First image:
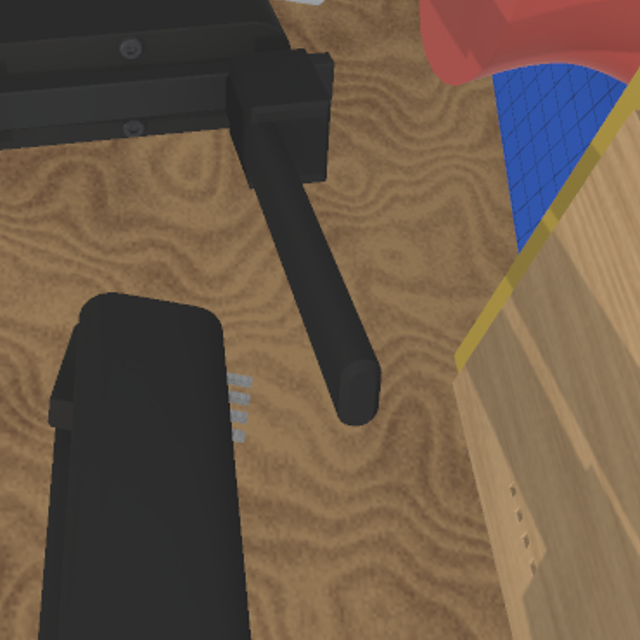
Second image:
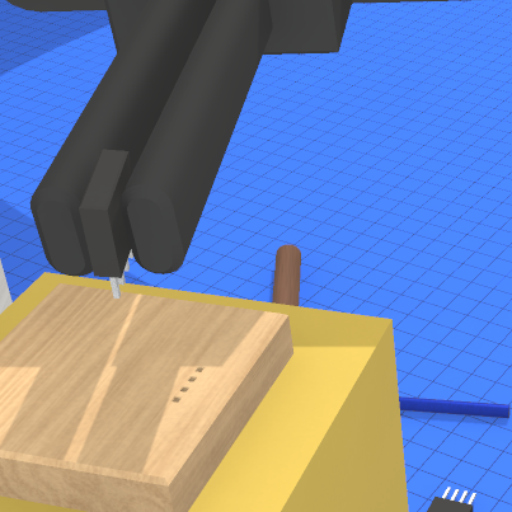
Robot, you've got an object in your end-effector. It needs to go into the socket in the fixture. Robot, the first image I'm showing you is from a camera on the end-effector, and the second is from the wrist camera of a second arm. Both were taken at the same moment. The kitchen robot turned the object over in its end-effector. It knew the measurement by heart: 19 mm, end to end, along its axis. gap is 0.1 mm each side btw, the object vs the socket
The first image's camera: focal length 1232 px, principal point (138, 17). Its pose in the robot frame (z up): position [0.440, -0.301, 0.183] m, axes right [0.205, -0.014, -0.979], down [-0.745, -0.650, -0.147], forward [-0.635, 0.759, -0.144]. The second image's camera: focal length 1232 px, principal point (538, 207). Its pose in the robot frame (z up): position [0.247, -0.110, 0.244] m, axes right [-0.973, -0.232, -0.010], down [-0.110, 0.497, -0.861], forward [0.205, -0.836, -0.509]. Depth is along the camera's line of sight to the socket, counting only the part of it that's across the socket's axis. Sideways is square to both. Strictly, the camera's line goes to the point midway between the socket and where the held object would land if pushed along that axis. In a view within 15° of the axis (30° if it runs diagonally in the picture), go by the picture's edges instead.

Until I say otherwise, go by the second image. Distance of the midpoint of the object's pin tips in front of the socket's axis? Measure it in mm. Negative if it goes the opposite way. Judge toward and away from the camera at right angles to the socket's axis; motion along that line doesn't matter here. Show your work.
The second image: leading end at (124, 276), socket at (188, 383)
The first image: leading end at (248, 409), socket at (521, 527)
Let g be the gap along the axis, d the offset away from the second image's camera, and s the offset to the right in the second image
s ≈ -5.7 mm
In the second image it looks 16.5 mm out along the axis: 0.8 g + 0.6 d + 0.01 s = 16.5
In the first image it looks 25.4 mm out along the axis: 0.89 g - 0.41 d + 0.2 s = 25.4
Solving: g = 26.3 mm, d = -7.5 mm
Answer: +7.5
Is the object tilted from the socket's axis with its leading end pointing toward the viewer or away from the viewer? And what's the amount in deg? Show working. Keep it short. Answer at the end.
If it were straight, the object would be seen about 58° from end-on
It's seen about 44° from end-on
Its rear end leans 58 - 44 = 14° toward the viewer, so its leading end points away from the viewer
Answer: away, 14 deg
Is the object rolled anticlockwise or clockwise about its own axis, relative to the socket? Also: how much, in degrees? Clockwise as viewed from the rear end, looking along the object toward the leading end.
anticlockwise, 14 deg
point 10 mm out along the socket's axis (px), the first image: (422, 518)
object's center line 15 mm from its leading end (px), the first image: (98, 380)
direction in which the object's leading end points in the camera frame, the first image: [0.98, 0.16, -0.11]
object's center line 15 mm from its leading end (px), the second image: (108, 198)
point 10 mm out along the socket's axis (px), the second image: (177, 332)
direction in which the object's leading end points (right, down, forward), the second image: [-0.10, 0.71, 0.69]
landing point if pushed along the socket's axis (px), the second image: (155, 422)
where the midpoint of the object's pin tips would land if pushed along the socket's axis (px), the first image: (500, 435)
